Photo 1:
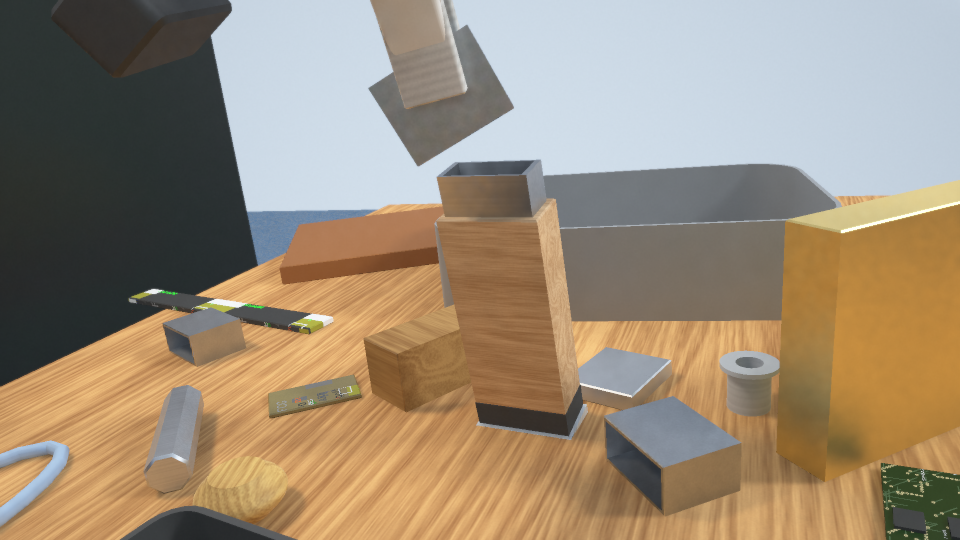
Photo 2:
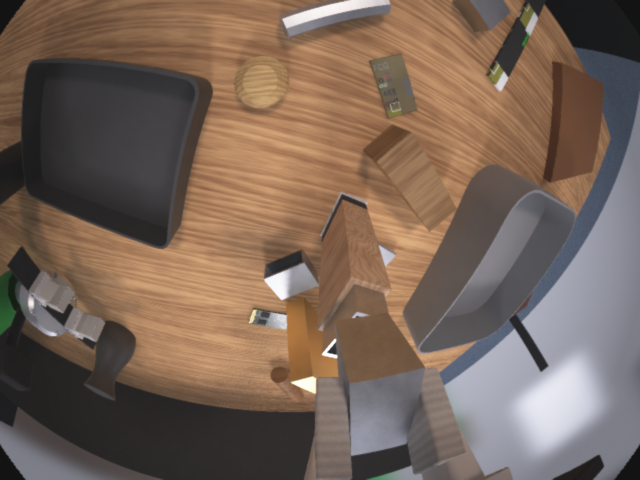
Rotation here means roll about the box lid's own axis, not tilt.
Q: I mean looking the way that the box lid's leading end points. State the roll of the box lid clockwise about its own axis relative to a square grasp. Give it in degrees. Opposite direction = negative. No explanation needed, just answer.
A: -5

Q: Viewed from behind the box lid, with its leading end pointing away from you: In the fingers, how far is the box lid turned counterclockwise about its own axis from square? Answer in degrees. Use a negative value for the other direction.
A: +5

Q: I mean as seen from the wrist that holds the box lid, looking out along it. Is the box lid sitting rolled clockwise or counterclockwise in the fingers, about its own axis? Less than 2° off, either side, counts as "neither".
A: Counterclockwise

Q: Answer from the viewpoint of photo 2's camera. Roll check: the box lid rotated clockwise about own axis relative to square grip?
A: No
